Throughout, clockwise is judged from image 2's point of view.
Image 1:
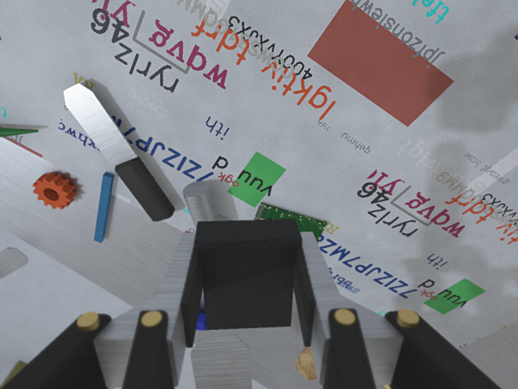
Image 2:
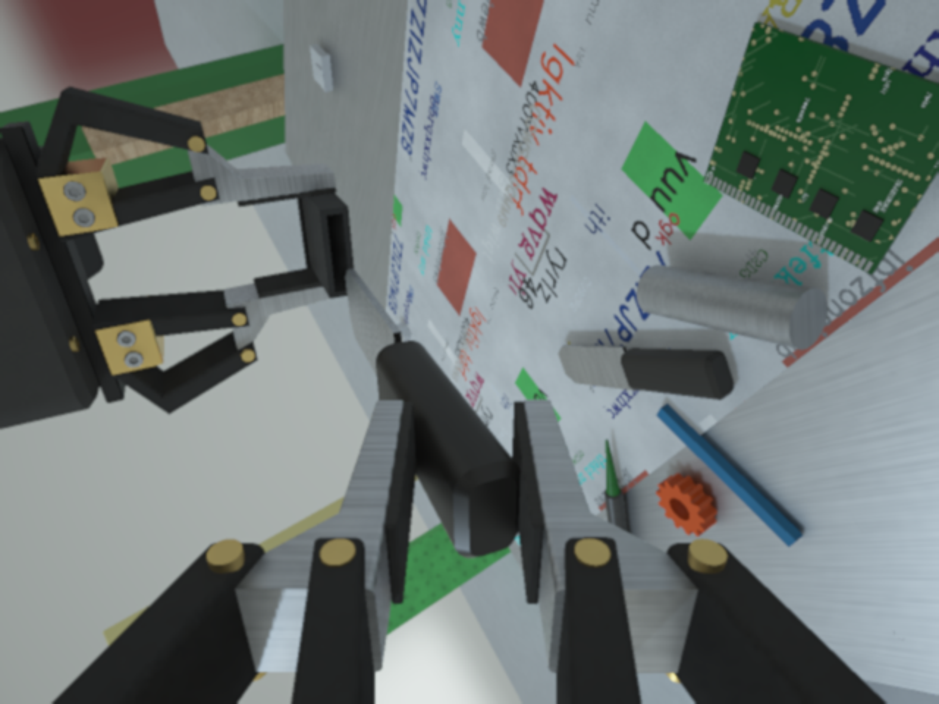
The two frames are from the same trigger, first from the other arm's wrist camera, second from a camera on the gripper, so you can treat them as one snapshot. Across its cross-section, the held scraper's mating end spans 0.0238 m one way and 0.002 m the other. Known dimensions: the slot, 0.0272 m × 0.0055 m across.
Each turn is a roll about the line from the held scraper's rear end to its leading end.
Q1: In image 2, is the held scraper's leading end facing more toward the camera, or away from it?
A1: Away

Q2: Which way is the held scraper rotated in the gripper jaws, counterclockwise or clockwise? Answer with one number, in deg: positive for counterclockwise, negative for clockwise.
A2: +1
